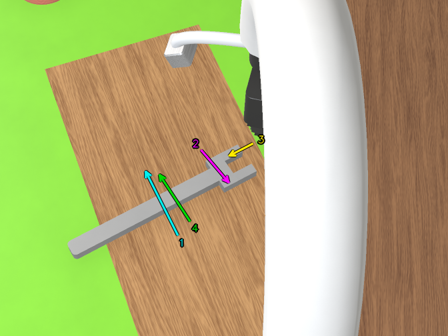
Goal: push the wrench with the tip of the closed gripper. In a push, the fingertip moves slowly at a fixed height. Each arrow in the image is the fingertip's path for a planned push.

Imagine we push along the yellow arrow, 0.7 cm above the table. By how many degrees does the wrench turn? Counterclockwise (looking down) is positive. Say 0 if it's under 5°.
0
